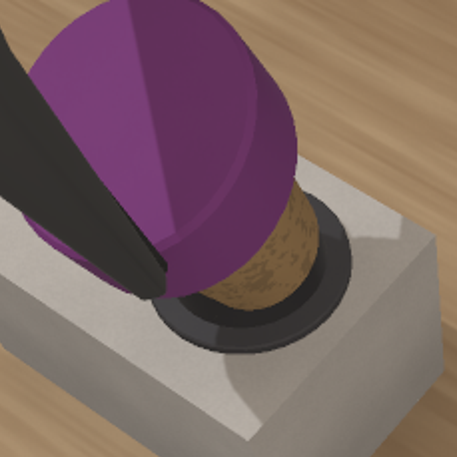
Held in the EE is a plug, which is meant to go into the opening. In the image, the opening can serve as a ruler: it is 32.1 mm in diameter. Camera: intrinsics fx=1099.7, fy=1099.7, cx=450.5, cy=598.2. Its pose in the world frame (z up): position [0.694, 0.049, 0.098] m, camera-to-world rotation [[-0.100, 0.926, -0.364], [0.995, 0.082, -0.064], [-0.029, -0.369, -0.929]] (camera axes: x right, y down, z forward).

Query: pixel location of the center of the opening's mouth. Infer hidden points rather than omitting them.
x=247, y=261
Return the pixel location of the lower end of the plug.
x=256, y=244
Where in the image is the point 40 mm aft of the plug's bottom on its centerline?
x=143, y=141
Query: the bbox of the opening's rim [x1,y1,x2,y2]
[168, 197, 327, 327]
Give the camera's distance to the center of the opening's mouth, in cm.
23.5 cm
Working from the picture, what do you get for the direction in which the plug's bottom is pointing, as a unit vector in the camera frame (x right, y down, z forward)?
[0.28, 0.10, 0.96]
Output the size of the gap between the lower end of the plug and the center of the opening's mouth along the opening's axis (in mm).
8.3 mm
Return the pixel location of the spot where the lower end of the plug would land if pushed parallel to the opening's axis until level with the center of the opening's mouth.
x=264, y=272
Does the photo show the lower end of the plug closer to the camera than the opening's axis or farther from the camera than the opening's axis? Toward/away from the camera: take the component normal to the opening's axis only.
closer
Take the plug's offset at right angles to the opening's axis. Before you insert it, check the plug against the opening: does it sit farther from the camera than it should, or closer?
Closer
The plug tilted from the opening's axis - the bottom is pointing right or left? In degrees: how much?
right, 18 degrees
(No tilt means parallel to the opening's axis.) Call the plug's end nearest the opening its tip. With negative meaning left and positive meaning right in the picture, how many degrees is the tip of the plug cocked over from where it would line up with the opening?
18°
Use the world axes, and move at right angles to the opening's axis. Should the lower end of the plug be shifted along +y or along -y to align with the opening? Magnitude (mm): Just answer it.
-y, 3.8 mm
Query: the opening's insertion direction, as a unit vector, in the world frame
[0.00, 0.00, -1.00]
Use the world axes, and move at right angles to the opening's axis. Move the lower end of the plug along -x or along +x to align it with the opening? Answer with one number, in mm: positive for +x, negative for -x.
-2.4
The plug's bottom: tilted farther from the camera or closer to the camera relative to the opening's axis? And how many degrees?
farther, 10 degrees
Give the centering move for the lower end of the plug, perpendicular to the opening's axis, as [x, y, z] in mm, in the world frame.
[-2.4, -3.8, 0.0]
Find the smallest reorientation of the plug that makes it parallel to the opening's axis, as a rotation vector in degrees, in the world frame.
[-13, -16, 0]
